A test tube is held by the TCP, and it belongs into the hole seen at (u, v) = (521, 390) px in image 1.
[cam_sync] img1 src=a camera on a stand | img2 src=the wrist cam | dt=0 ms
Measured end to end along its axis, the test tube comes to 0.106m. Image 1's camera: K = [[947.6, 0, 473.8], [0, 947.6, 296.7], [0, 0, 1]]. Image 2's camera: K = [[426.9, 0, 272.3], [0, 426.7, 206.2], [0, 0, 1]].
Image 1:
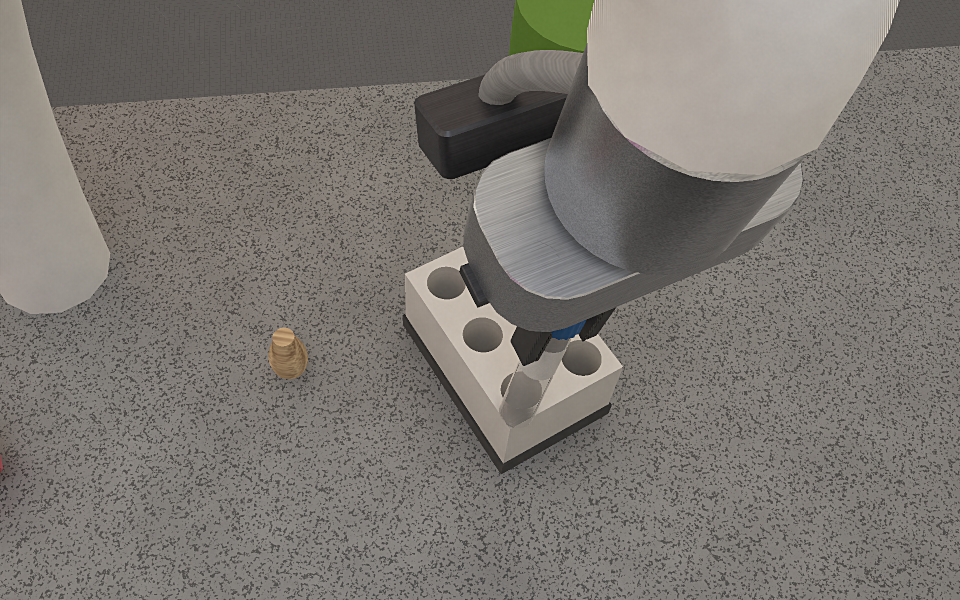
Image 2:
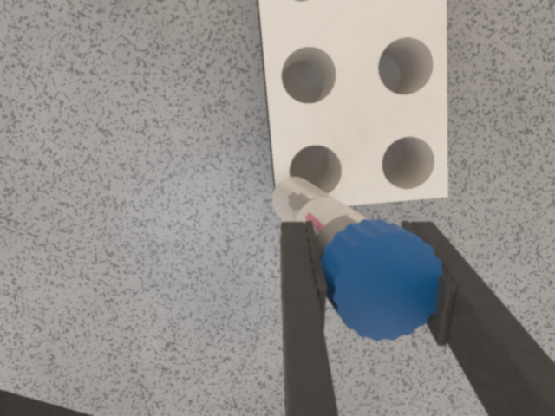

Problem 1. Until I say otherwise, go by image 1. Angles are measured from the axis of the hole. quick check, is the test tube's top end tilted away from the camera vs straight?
yes

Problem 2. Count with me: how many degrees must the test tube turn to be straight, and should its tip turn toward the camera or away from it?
5.2 degrees, away from the camera.

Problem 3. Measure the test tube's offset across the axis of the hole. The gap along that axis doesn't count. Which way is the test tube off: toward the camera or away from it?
Toward the camera, 15.5 mm.

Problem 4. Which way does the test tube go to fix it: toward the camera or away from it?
Away from the camera, 15.5 mm.

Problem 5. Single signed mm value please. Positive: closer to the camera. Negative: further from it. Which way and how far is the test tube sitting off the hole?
15.5

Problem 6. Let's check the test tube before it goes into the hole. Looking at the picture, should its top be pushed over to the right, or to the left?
Left

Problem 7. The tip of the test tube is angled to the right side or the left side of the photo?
It is angled to the left side.

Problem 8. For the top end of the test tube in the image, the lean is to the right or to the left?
right
